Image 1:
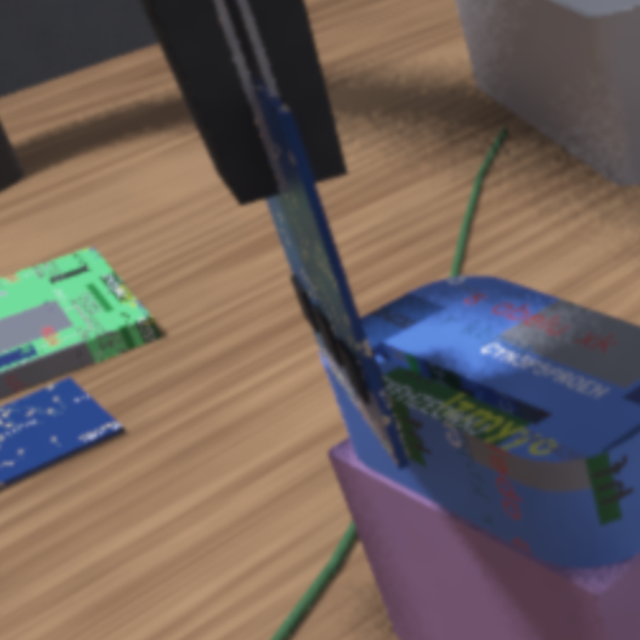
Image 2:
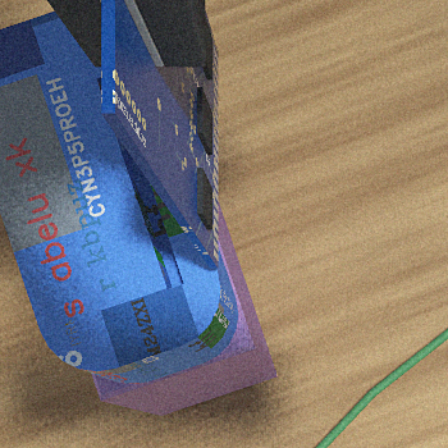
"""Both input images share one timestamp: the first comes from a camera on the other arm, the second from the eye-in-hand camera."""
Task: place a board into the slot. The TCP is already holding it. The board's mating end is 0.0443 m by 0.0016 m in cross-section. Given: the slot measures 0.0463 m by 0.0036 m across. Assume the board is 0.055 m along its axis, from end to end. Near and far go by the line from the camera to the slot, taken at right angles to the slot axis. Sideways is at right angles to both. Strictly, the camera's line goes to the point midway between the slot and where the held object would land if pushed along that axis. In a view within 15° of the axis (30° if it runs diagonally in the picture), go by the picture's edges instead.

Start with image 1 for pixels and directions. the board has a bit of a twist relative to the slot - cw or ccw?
cw
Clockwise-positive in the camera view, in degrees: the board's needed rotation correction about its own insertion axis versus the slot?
-19°
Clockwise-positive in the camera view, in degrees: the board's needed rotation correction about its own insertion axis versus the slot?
-19°
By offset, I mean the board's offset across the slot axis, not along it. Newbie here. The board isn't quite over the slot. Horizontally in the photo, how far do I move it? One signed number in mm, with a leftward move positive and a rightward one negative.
-15.3 mm
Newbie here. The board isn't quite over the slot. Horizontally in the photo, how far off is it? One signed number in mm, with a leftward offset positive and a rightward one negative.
+15.3 mm
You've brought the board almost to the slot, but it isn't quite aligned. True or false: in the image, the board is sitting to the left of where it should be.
True
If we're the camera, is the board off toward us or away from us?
toward us
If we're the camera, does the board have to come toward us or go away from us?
away from us
